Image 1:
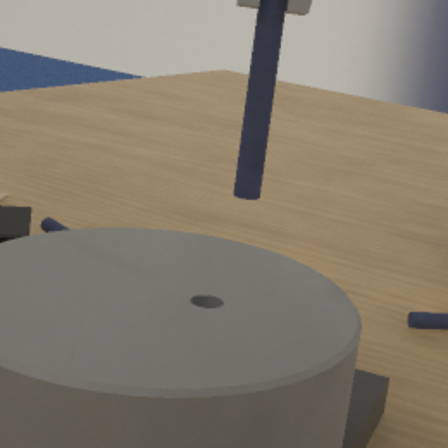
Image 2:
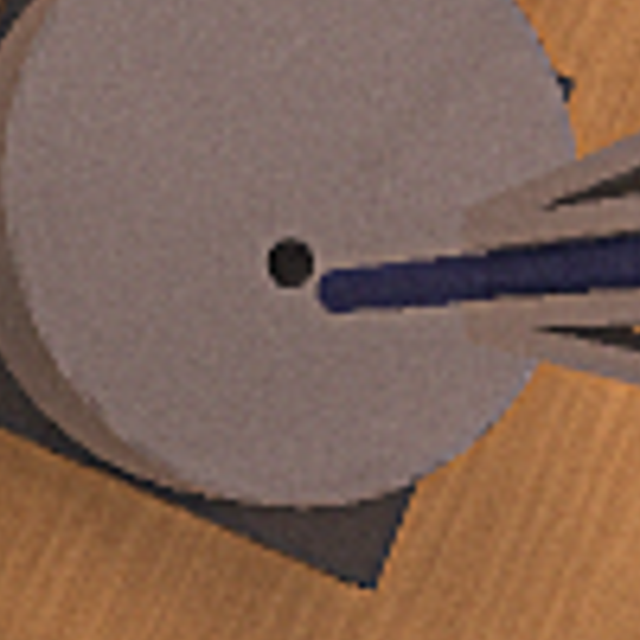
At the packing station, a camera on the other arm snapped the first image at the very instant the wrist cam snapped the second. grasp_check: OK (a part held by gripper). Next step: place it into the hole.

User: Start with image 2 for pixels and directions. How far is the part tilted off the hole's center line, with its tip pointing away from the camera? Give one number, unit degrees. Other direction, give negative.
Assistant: -1

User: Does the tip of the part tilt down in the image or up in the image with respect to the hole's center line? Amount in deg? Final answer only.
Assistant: 0 deg

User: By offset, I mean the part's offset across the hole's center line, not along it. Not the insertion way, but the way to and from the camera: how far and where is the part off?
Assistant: 5.0 mm too close to the camera

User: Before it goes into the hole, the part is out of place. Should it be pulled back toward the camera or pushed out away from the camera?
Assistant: Pushed out
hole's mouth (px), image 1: (207, 301)
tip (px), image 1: (246, 196)
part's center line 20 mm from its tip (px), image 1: (260, 89)
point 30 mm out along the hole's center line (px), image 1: (226, 151)
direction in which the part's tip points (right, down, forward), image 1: [-0.15, 0.98, 0.16]
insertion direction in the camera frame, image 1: [-0.15, 0.97, 0.18]
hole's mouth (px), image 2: (290, 263)
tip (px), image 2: (336, 291)
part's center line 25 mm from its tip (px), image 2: (448, 280)
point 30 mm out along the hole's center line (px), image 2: (400, 248)
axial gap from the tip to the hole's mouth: 22.9 mm
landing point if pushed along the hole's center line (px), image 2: (257, 299)
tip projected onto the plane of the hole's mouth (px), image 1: (230, 312)
